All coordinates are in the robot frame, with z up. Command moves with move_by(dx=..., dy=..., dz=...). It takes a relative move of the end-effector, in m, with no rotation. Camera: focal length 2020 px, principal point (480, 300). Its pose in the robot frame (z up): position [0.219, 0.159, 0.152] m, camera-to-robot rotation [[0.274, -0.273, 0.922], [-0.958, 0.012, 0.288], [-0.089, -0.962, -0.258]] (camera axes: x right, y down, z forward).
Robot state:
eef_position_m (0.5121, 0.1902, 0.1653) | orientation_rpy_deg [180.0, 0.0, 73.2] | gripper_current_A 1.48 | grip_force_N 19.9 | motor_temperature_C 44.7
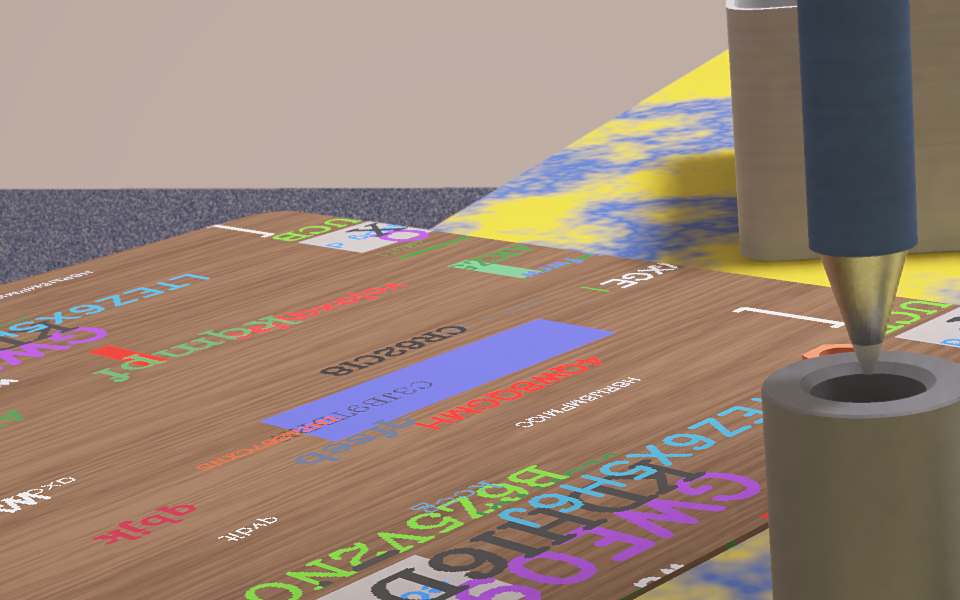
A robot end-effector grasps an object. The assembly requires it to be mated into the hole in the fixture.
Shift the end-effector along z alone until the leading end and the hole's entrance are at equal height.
move_by(dx=0.0000, dy=0.0000, dz=-0.0013)
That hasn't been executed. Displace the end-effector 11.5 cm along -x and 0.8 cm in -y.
move_by(dx=-0.1150, dy=-0.0080, dz=0.0000)
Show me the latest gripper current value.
1.48 A
